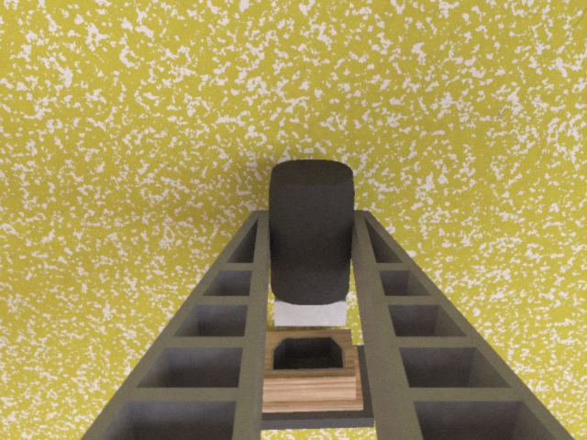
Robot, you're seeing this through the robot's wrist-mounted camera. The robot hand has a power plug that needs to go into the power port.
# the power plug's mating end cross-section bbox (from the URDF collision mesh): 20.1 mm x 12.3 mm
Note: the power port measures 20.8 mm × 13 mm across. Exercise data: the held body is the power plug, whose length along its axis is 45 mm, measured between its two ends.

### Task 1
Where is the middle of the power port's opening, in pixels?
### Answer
(307, 352)
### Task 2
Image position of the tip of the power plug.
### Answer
(309, 312)
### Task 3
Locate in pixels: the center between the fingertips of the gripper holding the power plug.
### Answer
(310, 228)
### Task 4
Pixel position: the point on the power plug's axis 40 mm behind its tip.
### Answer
(311, 190)
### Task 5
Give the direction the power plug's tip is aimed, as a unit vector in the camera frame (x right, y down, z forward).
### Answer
[0.00, 0.87, 0.49]
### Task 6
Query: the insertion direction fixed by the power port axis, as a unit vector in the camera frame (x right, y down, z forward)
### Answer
[0.06, 0.85, 0.53]
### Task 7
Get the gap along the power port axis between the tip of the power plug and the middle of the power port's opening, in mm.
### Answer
15 mm
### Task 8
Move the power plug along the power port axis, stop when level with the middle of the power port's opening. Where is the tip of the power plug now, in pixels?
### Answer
(311, 348)
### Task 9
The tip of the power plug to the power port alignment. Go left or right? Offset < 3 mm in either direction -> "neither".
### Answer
neither
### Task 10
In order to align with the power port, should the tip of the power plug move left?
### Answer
Yes
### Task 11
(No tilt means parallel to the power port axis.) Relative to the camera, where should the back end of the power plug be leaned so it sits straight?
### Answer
Toward the camera
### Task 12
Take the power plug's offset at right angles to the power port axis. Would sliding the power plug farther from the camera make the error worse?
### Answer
Yes
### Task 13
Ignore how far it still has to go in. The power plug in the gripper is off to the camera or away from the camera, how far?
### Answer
Away from the camera, 2 mm.
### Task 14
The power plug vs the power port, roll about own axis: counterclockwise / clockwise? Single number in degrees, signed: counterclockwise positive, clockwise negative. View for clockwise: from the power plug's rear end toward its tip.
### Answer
1
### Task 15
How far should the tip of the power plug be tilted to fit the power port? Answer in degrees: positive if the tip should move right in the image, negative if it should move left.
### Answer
+3°
